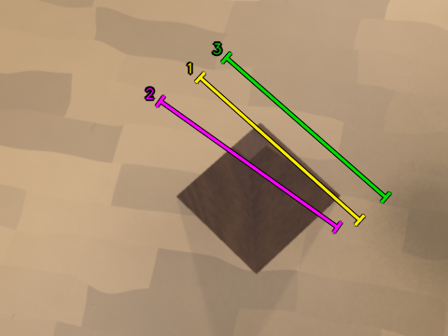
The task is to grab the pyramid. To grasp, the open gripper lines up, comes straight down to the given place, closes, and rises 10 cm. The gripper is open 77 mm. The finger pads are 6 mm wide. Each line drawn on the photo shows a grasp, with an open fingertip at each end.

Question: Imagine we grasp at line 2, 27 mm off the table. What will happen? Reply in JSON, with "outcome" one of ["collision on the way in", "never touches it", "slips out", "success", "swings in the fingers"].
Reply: {"outcome": "success"}
